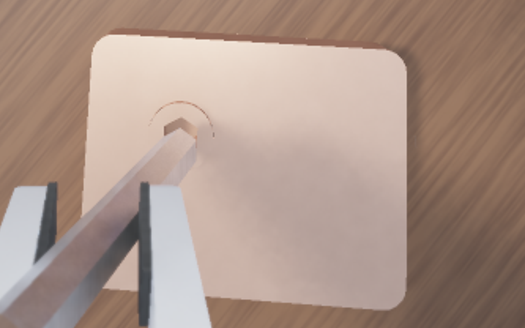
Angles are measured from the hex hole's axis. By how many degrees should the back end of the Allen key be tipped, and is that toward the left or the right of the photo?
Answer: 12°, toward the right.
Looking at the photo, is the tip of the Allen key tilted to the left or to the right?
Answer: To the right.
